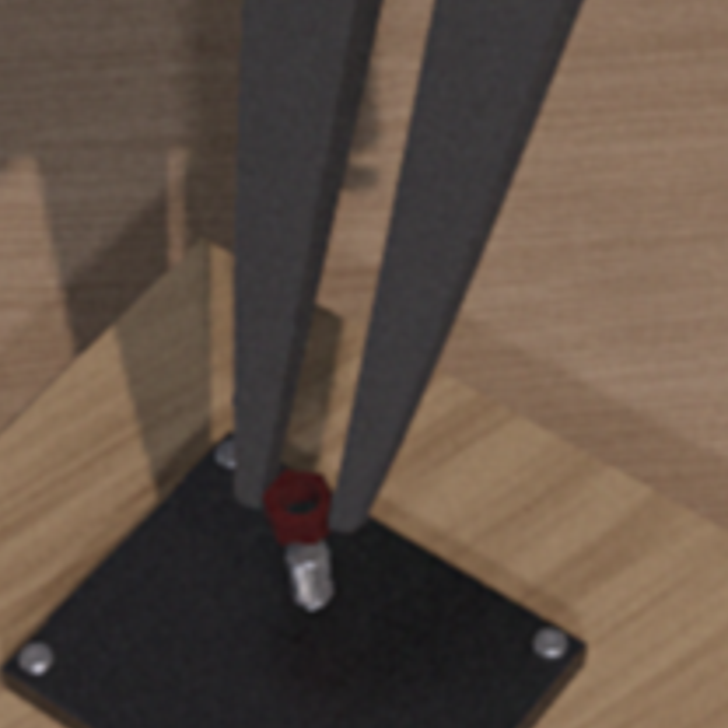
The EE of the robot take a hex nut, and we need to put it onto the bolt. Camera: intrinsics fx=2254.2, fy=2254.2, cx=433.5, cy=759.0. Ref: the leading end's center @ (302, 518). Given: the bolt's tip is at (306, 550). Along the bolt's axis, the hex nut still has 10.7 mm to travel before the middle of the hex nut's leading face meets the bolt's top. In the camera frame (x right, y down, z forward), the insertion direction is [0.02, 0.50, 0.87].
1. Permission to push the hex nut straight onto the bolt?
Yes. It's lined up and straight, so push it straight on.
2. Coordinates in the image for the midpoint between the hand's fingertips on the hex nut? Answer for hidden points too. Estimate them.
(298, 516)
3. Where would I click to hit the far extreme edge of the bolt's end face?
(304, 534)
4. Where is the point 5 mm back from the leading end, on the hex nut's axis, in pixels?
(300, 503)
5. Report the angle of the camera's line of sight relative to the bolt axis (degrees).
35
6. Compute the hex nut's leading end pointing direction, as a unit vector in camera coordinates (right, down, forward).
[0.02, 0.49, 0.87]
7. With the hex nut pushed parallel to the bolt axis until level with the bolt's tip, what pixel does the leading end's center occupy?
(306, 550)
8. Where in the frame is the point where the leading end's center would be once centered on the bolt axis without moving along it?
(302, 518)
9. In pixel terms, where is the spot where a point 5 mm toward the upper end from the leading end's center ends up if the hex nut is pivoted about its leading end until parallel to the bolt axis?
(300, 503)
